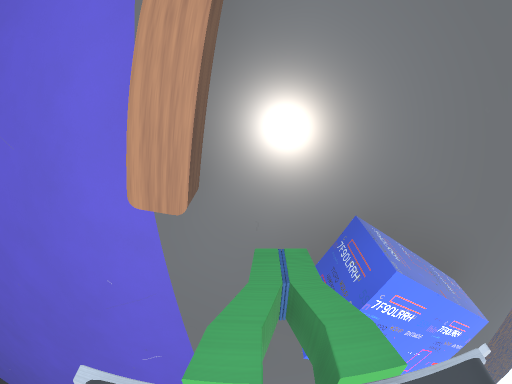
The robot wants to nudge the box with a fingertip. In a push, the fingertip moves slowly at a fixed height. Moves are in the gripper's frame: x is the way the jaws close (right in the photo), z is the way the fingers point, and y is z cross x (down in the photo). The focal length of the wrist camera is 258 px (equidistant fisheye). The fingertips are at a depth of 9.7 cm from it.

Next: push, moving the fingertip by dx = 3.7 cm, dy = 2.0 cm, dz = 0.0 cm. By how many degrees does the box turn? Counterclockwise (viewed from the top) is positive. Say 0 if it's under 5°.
0

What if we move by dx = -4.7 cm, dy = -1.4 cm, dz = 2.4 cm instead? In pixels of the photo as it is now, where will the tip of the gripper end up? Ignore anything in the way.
[174, 206]
